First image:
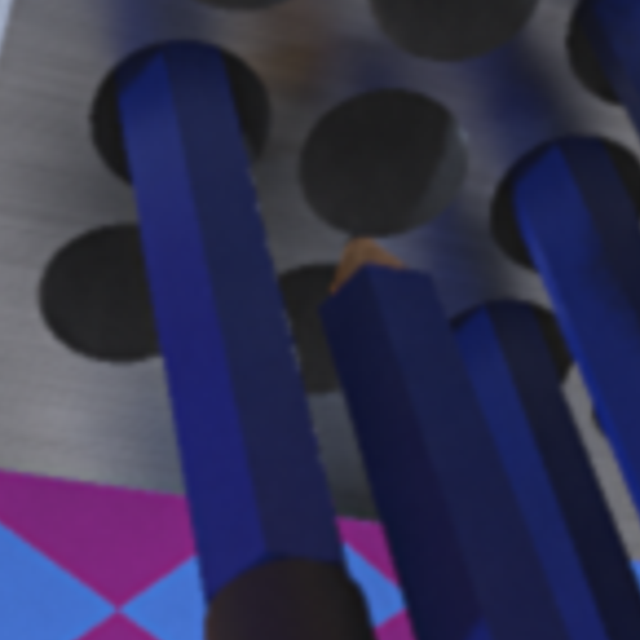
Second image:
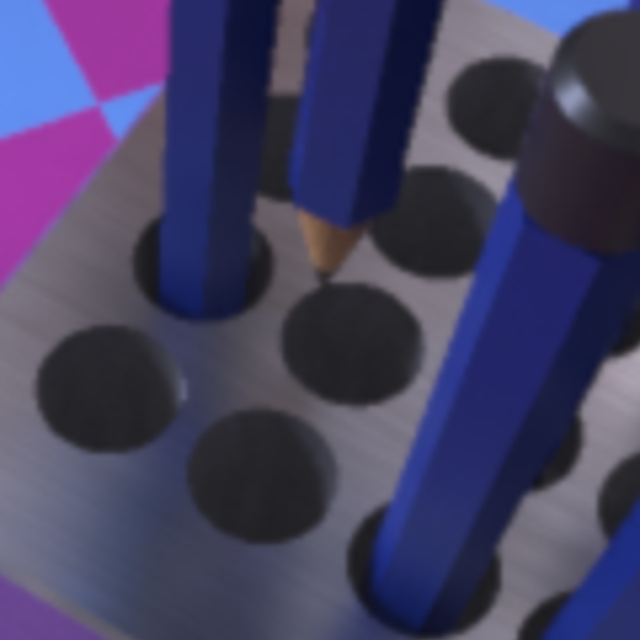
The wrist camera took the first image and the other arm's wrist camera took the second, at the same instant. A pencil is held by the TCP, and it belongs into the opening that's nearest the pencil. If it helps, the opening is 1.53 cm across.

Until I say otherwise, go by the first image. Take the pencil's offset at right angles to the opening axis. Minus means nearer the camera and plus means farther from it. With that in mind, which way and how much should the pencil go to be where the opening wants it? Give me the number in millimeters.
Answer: +1 mm
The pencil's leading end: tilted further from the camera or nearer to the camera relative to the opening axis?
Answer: Further
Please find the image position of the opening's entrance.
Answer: [384, 165]
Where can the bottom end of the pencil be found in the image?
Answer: [354, 235]
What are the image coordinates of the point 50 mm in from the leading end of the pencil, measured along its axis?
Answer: [479, 605]
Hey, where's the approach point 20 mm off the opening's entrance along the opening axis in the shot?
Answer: [428, 298]
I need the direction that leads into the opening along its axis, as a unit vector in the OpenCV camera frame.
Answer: [-0.22, -0.66, 0.72]
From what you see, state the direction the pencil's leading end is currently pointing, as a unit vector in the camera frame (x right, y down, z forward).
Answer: [-0.22, -0.58, 0.78]
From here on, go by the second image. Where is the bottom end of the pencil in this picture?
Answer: [323, 280]
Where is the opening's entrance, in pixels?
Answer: [352, 343]
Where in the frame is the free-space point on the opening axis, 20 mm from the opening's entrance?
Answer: [381, 229]
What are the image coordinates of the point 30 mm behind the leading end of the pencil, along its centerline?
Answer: [370, 44]
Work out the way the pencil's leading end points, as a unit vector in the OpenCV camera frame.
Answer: [-0.03, 0.50, 0.87]
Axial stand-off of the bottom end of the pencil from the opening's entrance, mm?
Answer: 10 mm
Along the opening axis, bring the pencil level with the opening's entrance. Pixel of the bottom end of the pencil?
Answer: [311, 335]
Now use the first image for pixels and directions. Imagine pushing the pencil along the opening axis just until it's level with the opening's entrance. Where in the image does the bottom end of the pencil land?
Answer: [335, 170]
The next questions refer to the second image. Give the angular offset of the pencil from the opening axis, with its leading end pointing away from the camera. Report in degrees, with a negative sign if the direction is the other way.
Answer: -5
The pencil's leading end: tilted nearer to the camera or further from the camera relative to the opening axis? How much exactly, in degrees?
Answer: Nearer, 5°
